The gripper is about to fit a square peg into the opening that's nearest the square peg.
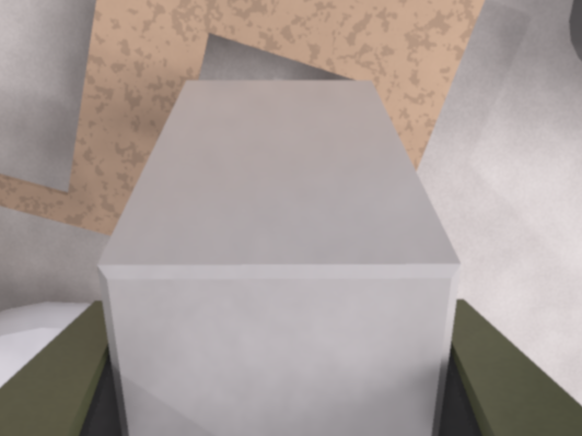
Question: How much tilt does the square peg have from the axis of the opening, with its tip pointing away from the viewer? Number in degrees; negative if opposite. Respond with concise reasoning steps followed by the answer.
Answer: Tip at [279, 170]
50 mm back along its center line: [279, 254]
If it were straight, that would be at [280, 255]
The difference has a component of 0.8 px toward the viewer
At about 5.06 px/mm, that's 0.8 / 5.06 = 0.2 mm
Its back end leans asin(0.2 / 50) = 0° that way
Final answer: 0
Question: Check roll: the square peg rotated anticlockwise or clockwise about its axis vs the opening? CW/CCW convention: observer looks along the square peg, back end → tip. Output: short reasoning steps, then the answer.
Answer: Across its tip, its midline runs from [198, 170] to [360, 170]
Matched to the opening, that would run from [200, 147] to [356, 193]
So it's rolled about 17° anticlockwise
Final answer: Anticlockwise
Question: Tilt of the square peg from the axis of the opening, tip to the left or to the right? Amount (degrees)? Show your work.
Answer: Tip at [279, 170]
50 mm back along its center line: [279, 254]
If it were straight, that would be at [280, 255]
The difference has a component of 0.4 px to the left
At about 5.45 px/mm, that's 0.4 / 5.45 = 0.1 mm
Its back end leans asin(0.1 / 50) = 0° that way
Final answer: 0°
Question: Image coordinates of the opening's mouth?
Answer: [268, 141]
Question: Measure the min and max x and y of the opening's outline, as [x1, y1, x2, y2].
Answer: [172, 32, 371, 236]
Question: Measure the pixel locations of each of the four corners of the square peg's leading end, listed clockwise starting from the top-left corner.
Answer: [192, 85], [365, 84], [356, 246], [203, 246]
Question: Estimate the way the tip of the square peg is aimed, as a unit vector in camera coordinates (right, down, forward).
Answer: [-0.01, -0.55, 0.84]
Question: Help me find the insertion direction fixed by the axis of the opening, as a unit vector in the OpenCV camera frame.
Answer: [-0.02, -0.55, 0.84]
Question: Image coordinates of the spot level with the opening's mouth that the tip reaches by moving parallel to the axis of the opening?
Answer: [279, 143]
